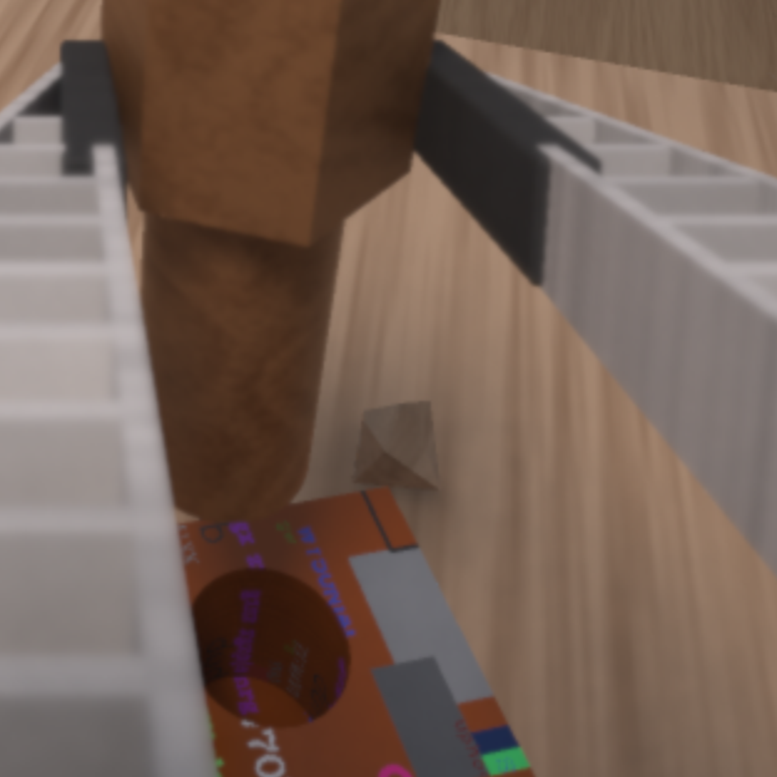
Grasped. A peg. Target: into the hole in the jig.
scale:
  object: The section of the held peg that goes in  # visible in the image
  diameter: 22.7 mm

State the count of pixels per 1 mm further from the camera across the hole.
6.7
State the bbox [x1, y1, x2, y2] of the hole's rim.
[184, 567, 350, 727]
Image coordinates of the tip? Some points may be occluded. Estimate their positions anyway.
(219, 457)
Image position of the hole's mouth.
(267, 643)
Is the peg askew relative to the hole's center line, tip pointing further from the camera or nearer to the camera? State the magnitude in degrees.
0 degrees
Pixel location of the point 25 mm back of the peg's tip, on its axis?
(232, 318)
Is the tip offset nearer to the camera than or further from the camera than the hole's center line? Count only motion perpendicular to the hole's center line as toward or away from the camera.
Further
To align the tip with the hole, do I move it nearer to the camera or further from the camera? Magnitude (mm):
Nearer, 1.9 mm
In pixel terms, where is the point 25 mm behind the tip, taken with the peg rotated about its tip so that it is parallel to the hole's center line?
(236, 319)
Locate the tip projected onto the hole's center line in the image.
(293, 486)
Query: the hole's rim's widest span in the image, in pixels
175 px
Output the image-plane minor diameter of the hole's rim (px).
149 px
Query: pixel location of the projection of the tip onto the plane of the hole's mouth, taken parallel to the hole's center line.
(200, 613)
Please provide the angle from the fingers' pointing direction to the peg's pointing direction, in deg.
70 degrees
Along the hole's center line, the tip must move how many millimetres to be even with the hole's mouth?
34.0 mm
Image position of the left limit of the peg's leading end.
(149, 442)
